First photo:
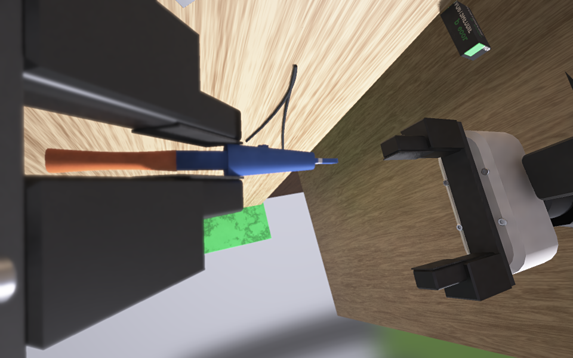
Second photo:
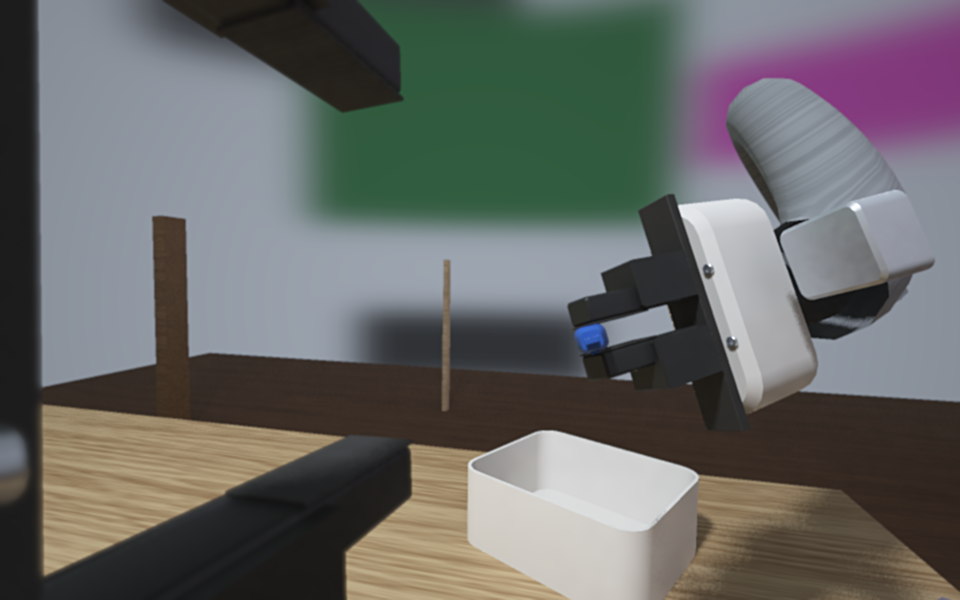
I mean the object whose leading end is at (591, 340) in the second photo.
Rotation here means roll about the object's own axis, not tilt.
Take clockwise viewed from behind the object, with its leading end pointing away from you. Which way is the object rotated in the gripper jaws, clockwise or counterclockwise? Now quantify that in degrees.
1° clockwise
